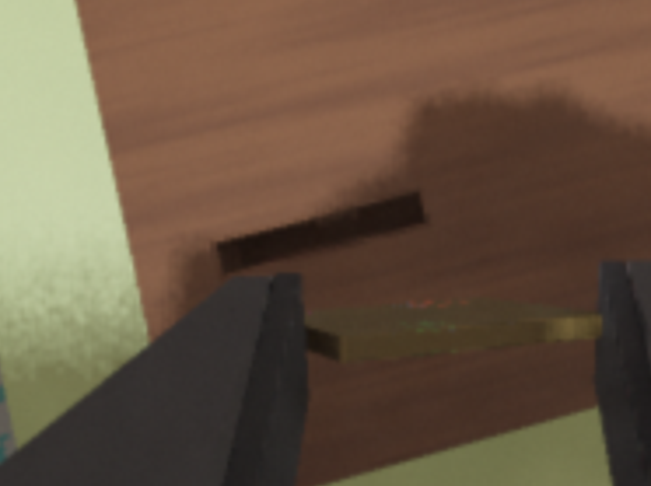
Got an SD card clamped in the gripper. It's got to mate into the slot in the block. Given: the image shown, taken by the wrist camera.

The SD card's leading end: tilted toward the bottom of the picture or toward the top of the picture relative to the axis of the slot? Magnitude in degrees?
4 degrees down
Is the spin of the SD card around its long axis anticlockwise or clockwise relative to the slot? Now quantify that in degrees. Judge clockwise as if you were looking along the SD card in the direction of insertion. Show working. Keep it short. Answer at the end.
Across its leading end, its midline runs from (377, 305) to (377, 324)
Matched to the slot, that would run from (375, 305) to (379, 324)
So it's rolled about 13° clockwise
Final answer: 13 degrees clockwise
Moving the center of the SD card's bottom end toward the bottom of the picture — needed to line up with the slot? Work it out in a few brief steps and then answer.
Leading end at (377, 315), slot at (321, 232)
Gap along the axis ≈ 23.5 mm
Pushed straight in, it lands at (394, 288)
Its miss has a component of 56.4 px toward the bottom of the picture
Scale that way ≈ 7.89 px/mm
Offset = 56.4 / 7.89 = 7.1 mm
Final answer: No
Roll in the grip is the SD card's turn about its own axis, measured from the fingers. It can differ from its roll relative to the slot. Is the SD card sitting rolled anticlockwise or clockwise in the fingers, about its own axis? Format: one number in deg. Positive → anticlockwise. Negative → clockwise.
+1
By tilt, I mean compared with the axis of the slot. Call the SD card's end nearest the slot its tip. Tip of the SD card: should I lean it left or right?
Right.
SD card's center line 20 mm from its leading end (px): (437, 327)
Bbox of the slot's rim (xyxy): [214, 191, 426, 275]
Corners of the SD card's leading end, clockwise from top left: (263, 313), (481, 297), (481, 316), (263, 334)
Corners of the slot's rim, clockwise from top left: (214, 242), (419, 191), (426, 222), (221, 275)
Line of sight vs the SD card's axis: 16 degrees
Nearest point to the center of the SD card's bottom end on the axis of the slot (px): (290, 249)
